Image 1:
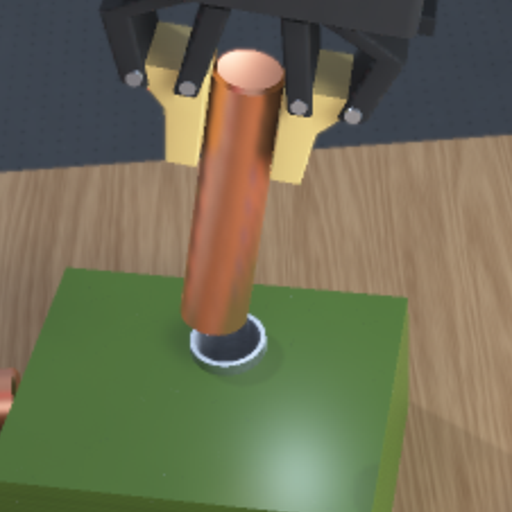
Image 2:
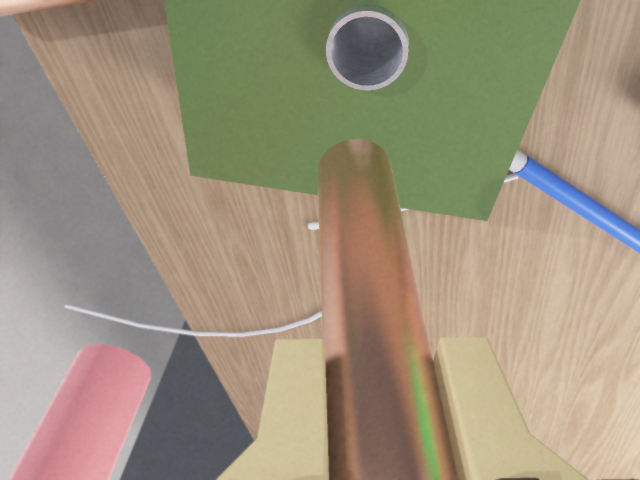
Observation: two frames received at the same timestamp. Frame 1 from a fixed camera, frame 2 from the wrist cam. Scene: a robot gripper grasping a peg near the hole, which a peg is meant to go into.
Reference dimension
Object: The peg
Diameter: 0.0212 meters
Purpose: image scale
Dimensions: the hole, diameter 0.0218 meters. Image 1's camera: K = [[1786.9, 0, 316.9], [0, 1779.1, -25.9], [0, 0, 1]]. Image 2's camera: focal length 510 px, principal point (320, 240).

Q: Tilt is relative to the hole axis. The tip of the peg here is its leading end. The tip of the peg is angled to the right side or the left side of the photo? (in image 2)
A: It is angled to the left side.
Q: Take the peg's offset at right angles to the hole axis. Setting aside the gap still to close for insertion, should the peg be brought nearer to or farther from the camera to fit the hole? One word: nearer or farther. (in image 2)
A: nearer
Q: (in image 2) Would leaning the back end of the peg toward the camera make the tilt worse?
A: Yes
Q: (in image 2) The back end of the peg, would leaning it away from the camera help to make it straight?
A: Yes
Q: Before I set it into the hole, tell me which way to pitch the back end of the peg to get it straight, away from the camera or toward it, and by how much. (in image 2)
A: Away from the camera by 4°
